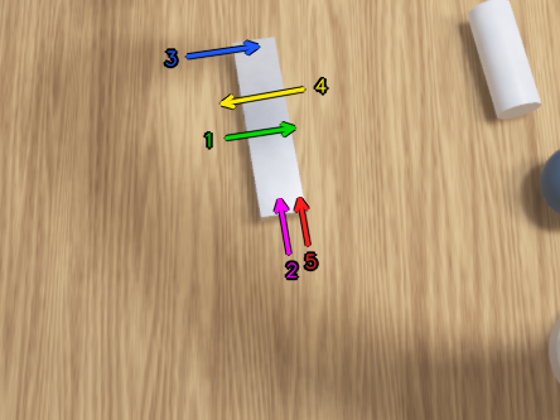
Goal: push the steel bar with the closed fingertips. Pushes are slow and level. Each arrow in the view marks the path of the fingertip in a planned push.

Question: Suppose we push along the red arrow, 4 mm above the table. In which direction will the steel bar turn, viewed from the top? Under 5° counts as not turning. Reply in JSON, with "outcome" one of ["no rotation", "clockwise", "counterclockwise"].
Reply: {"outcome": "no rotation"}
